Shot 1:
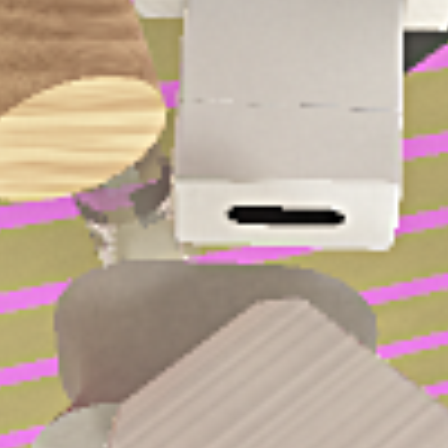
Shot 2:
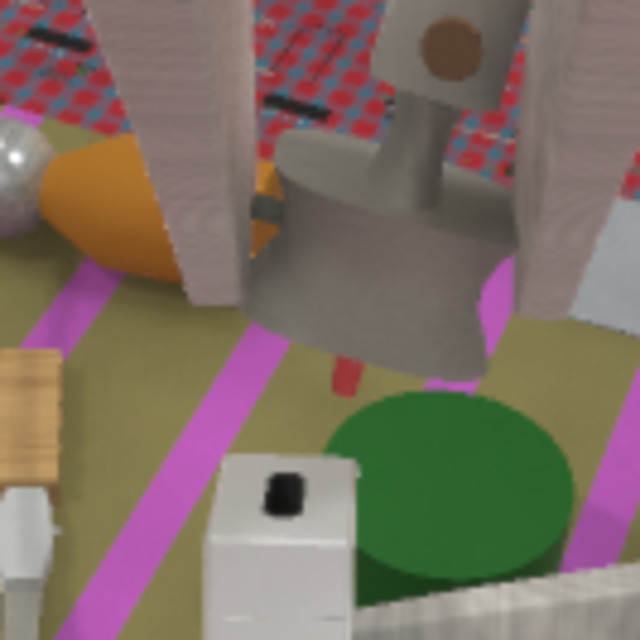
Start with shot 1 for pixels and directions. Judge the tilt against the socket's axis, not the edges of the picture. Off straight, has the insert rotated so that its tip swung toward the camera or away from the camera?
Away from the camera

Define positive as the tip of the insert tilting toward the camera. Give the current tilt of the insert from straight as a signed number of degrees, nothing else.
-14

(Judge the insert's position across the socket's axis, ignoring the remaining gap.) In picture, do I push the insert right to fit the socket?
Yes

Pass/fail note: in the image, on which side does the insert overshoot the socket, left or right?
Left

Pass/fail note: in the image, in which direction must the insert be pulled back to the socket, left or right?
Right

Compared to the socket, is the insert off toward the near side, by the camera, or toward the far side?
Toward the near side, 4.8 mm.
